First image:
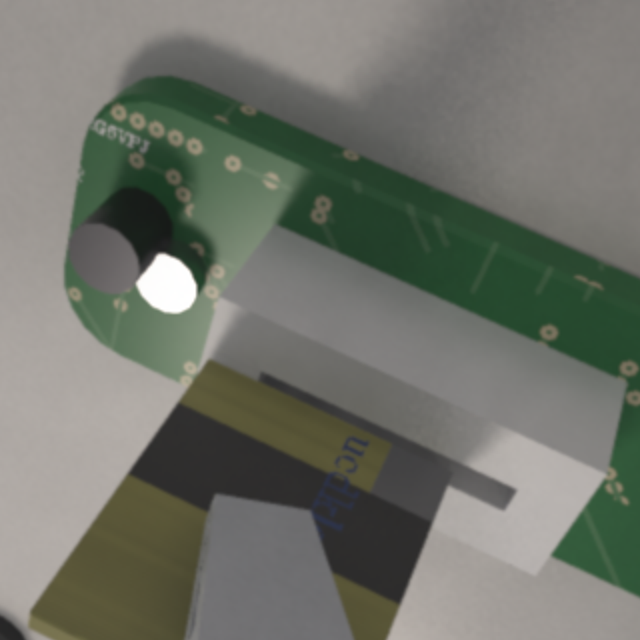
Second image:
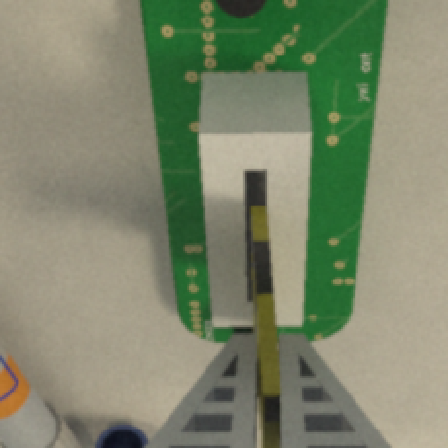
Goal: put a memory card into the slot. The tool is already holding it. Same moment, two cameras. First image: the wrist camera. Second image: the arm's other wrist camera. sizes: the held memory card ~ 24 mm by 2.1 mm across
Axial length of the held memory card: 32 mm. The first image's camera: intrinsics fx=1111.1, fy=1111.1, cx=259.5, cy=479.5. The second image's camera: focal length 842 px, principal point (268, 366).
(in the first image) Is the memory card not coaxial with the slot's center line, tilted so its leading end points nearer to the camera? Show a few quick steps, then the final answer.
If it were straight, the memory card would be seen about 41° from end-on
It's seen about 43° from end-on
Its tail end leans 43 - 41 = 2° further from the camera, so its leading end points nearer to the camera
Final answer: Yes
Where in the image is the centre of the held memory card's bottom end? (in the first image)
(327, 421)
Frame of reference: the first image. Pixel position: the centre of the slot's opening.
(382, 441)
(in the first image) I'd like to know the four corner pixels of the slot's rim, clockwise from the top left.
(261, 371), (518, 489), (504, 511), (253, 395)
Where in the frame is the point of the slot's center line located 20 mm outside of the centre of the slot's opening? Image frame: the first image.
(310, 596)
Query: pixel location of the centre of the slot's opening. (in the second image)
(256, 241)
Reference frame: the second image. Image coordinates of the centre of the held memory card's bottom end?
(259, 269)
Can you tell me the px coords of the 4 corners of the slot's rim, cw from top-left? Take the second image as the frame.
(243, 170), (266, 169), (267, 301), (247, 302)
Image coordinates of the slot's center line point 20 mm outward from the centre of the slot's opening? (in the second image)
(257, 349)
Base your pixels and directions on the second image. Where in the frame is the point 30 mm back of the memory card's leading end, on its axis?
(270, 440)
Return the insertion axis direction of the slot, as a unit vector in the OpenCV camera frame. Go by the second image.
[-0.02, -0.78, 0.63]
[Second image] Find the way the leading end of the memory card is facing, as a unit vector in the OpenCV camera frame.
[-0.05, -0.78, 0.63]
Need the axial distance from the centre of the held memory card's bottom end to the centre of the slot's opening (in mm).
0.2 mm
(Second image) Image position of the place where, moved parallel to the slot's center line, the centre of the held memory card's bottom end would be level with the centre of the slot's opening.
(259, 268)
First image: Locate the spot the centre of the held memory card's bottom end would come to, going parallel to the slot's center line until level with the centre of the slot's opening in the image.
(328, 419)
